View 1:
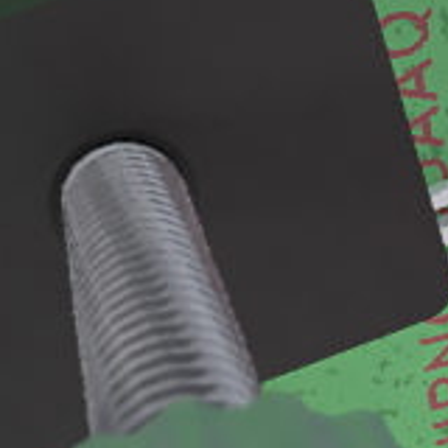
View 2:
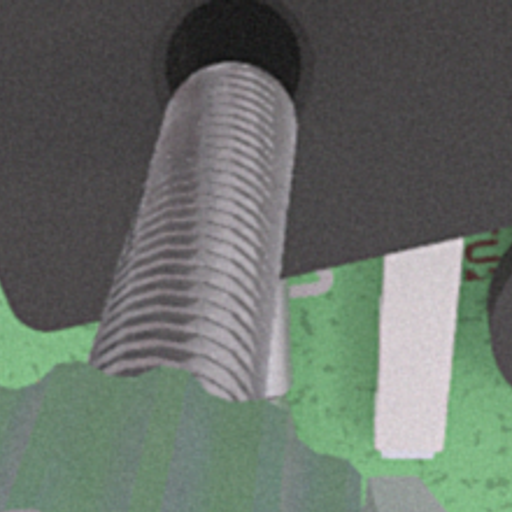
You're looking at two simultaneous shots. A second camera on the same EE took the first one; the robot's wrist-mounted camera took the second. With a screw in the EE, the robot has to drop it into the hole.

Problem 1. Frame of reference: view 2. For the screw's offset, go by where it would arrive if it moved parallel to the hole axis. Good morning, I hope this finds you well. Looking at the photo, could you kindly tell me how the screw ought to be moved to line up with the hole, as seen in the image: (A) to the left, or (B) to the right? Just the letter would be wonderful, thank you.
A
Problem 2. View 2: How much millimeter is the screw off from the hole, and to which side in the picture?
2 mm to the right
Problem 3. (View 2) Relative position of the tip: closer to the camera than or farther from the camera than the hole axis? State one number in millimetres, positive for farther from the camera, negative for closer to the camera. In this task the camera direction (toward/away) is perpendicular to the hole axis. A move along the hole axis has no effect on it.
4
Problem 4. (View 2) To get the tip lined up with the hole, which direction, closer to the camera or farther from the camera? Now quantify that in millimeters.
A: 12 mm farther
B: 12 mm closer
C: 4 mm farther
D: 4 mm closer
D
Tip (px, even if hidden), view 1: (123, 199)
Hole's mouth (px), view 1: (124, 201)
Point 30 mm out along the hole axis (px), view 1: (143, 276)
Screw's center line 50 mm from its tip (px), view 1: (160, 346)
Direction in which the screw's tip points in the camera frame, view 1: [-0.18, -0.32, 0.93]
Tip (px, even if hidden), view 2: (231, 126)
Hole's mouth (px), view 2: (231, 72)
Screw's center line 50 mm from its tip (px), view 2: (195, 290)
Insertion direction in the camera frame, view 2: [0.16, -0.64, 0.75]
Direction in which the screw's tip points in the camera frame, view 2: [0.16, -0.64, 0.75]
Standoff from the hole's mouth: 10 mm
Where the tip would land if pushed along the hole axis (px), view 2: (236, 100)
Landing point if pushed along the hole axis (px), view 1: (117, 177)
